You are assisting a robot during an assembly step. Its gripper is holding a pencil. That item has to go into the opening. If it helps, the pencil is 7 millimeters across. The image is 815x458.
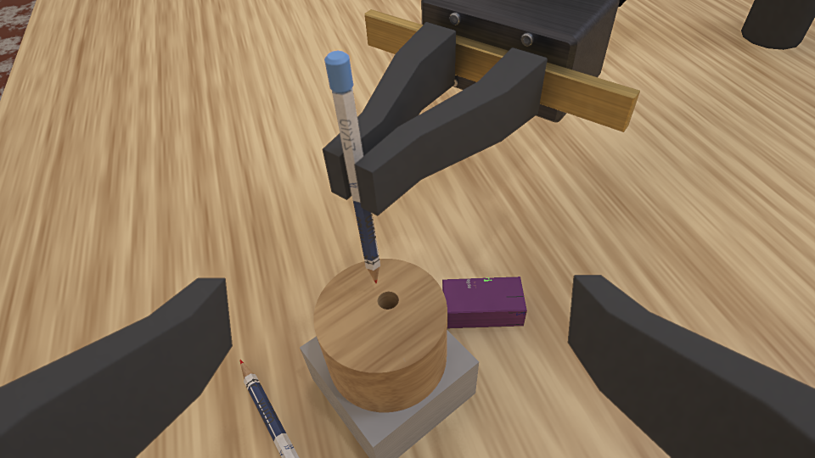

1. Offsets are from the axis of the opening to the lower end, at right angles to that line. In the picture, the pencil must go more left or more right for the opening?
More right
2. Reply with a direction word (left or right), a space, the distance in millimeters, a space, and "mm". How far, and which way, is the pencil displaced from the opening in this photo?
left 4.0 mm
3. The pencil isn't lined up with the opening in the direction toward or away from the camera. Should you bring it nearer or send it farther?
Nearer
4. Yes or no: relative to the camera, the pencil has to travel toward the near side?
Yes
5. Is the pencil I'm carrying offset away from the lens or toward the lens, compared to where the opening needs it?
It's offset away from the lens.
